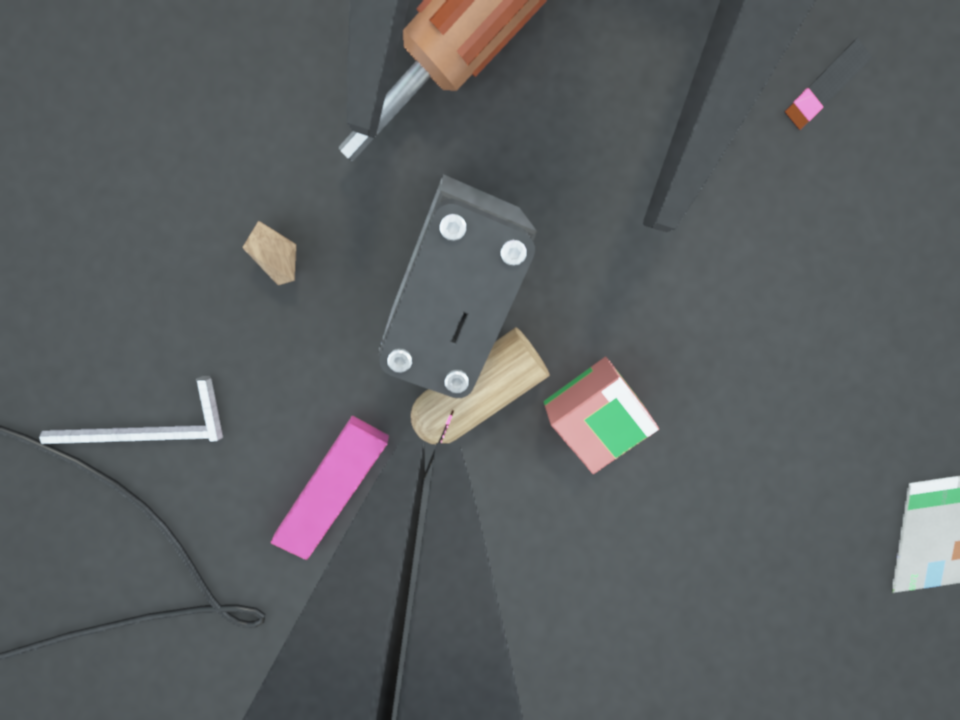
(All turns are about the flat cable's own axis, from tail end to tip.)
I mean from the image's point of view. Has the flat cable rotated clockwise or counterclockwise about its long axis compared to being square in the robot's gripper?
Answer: clockwise
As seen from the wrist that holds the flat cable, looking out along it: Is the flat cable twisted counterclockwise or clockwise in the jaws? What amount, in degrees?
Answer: clockwise, 18°
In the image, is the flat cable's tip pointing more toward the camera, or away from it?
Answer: away
